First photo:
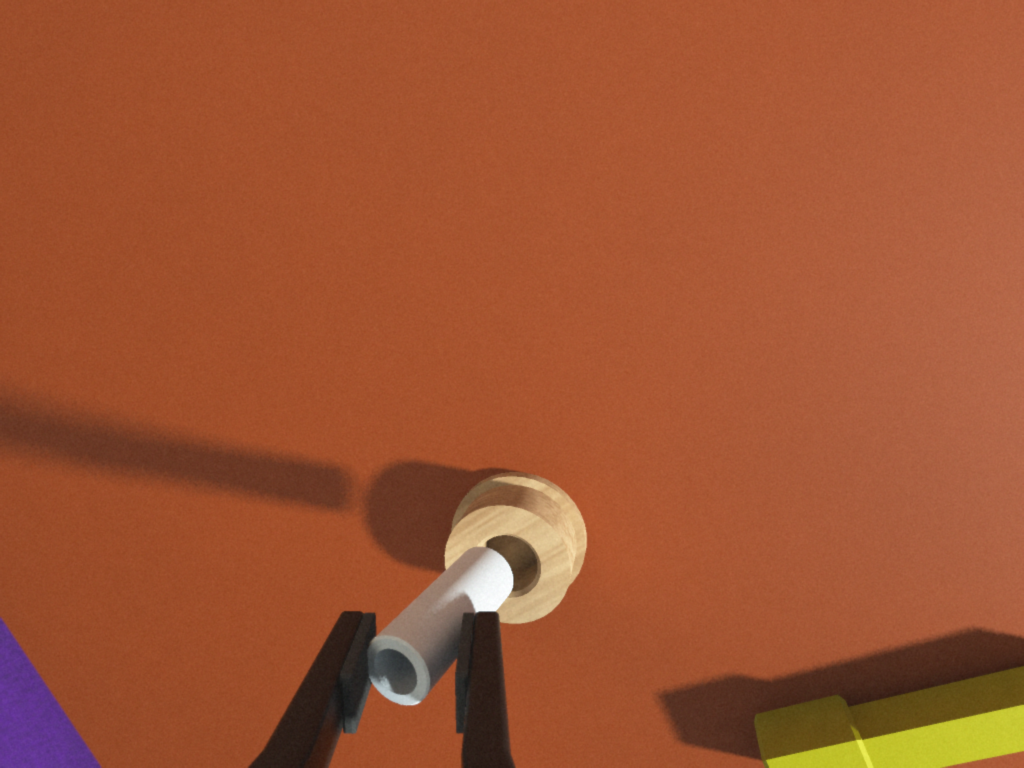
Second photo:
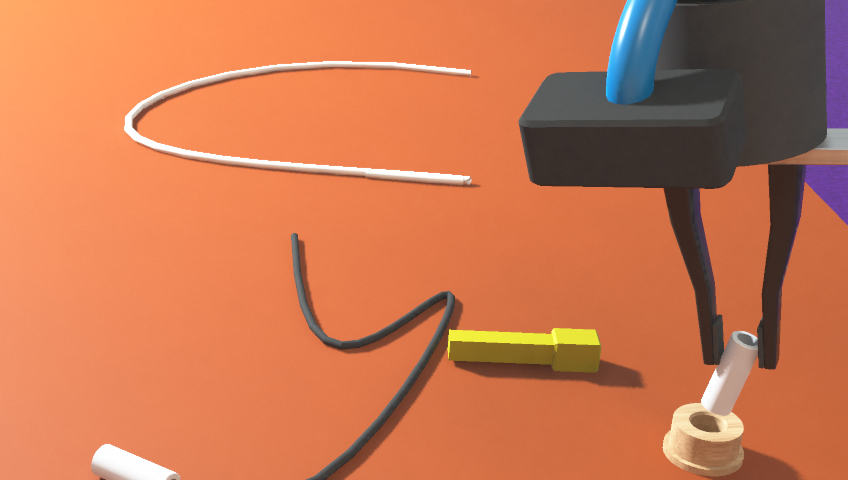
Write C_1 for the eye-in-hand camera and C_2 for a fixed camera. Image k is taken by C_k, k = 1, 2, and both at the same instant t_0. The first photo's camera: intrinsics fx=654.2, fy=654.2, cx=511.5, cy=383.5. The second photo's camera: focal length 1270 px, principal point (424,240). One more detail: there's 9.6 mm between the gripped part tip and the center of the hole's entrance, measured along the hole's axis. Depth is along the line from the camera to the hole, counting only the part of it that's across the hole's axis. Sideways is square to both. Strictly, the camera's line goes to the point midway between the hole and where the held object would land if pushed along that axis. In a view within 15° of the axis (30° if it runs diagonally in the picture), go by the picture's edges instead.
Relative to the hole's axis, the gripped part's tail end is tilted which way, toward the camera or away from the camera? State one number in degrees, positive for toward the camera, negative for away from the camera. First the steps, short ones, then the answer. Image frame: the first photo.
Leading end at (485,574)
30 mm back along its center line: (400,666)
If it were straight, that would be at (437,672)
The difference has a component of 15.2 px away from the camera
At about 5.43 px/mm, that's 15.2 / 5.43 = 2.8 mm
Its tail end leans asin(2.8 / 30) = 5° that way, so its leading end points toward the camera
Answer: -5

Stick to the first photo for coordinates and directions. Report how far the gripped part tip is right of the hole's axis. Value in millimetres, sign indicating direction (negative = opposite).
-3.1

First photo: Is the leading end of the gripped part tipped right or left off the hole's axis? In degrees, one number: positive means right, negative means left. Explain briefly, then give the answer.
Leading end at (485,574)
30 mm back along its center line: (400,666)
If it were straight, that would be at (437,672)
The difference has a component of 37.1 px left
At about 6.54 px/mm, that's 37.1 / 6.54 = 5.7 mm
Its tail end leans asin(5.7 / 30) = 11° that way, so its leading end points right
Answer: 11

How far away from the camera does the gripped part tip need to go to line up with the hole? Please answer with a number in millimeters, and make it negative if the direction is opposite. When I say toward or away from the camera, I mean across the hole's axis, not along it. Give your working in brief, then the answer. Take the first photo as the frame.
The first photo: leading end at (485,574), hole at (506,565)
The second photo: leading end at (716,405), hole at (708,421)
Let g be the gap along the axis, d the offset away from the first photo's camera, and s the offset to the right in the first photo
s ≈ -3.1 mm
In the first photo it looks 3.2 mm out along the axis: 0.51 g + 0.86 d + 0.02 s = 3.2
In the second photo it looks 6.6 mm out along the axis: 0.86 g + 0.45 d + 0.25 s = 6.6
Solving: g = 9.6 mm, d = -1.9 mm
Answer: 1.9
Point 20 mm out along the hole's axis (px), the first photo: (483,619)
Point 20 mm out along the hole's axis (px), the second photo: (716,377)
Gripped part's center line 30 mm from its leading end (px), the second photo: (745,342)
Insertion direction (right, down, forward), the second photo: [-0.06, 0.91, 0.42]
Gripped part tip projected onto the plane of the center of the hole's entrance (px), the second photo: (712,427)
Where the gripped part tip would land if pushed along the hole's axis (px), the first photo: (496,551)
